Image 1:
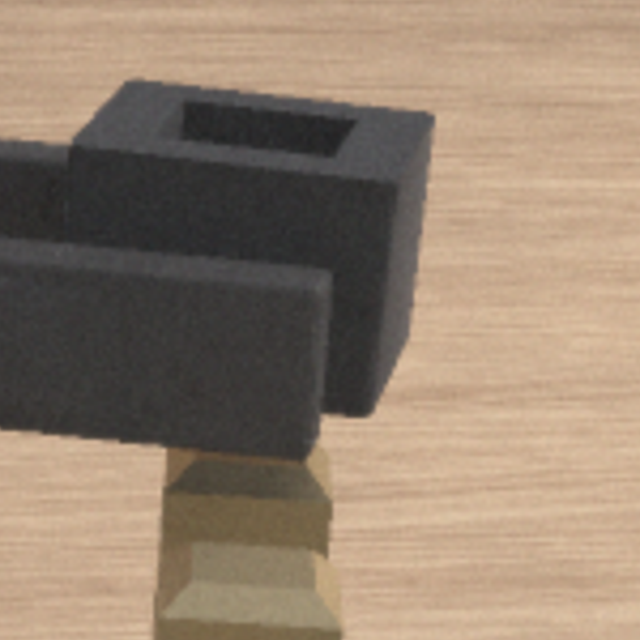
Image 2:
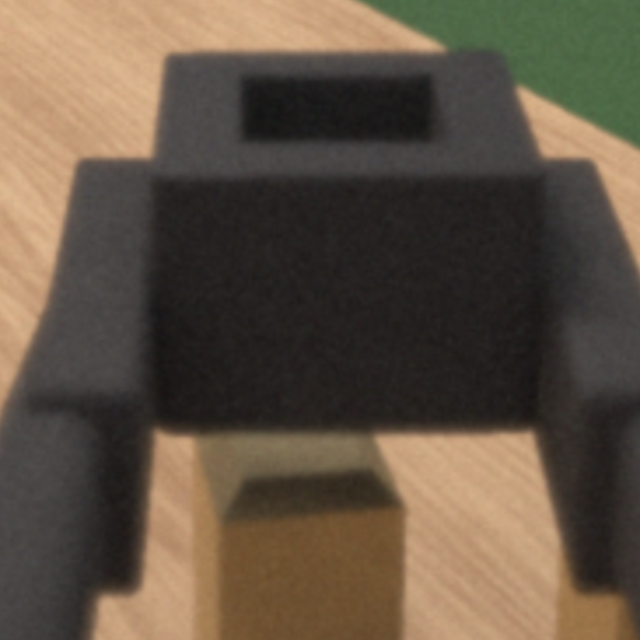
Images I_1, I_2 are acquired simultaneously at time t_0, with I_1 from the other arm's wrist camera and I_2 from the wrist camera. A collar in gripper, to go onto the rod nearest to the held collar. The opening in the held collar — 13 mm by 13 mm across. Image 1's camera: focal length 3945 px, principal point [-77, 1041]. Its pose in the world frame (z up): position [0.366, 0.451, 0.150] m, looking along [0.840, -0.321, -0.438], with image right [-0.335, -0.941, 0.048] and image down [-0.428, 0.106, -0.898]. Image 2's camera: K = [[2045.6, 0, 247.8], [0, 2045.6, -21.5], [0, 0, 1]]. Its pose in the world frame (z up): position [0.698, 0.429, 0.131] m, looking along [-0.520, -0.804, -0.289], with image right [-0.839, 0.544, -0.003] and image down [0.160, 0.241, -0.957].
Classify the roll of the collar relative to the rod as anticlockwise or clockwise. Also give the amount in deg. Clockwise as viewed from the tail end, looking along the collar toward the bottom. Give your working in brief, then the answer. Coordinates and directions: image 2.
Across its bottom, its midline runs from [162, 351] to [516, 349]
Matched to the rod, that would run from [163, 365] to [510, 336]
So it's rolled about 9° clockwise
Answer: 9° clockwise

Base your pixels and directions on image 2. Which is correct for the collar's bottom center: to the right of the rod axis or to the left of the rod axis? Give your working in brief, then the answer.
Bottom at [339, 350], rod at [295, 440]
Gap along the axis ≈ 7.5 mm
Pushed straight on, it lands at [338, 451]
Its miss has a component of 42.7 px to the right
Scale that way ≈ 14.79 px/mm
Offset = 42.7 / 14.79 = 2.9 mm
Answer: right

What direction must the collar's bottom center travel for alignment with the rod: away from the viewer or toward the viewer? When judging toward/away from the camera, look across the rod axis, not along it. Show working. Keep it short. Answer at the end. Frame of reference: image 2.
Image 2: bottom at [339, 350], rod at [295, 440]
Image 1: bottom at [234, 358], rod at [250, 446]
Let g be the gap along the axis, d the offset away from image 2's camera, and s the offset to the right in image 2
s ≈ 2.9 mm
In image 2 it looks 5.9 mm out along the axis: 0.87 g + 0.49 d - 0.01 s = 5.9
In image 1 it looks -1.7 mm across the axis (right is positive): 0.99 d - 0.17 s = -1.7
Solving: g = 7.5 mm, d = -1.2 mm
Answer: away

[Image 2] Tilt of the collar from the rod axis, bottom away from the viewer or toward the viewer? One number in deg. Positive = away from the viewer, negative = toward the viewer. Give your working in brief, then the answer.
If it were straight, the collar would be seen about 63° from end-on
It's seen about 64° from end-on
Its tail end leans 64 - 63 = 1° away from the viewer, so its bottom points toward the viewer
Answer: -1
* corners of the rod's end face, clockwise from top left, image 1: [194, 426], [306, 433], [308, 467], [193, 459]
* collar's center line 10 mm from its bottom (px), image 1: [247, 225]
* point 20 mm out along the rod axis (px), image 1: [273, 183]
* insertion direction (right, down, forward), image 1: [-0.05, 0.90, 0.44]
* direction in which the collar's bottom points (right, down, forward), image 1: [-0.06, 0.90, 0.44]
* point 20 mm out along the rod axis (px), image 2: [296, 167]
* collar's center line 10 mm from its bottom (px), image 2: [340, 210]
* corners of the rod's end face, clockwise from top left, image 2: [223, 415], [343, 405], [370, 467], [243, 479]
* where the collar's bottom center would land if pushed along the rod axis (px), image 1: [226, 455]
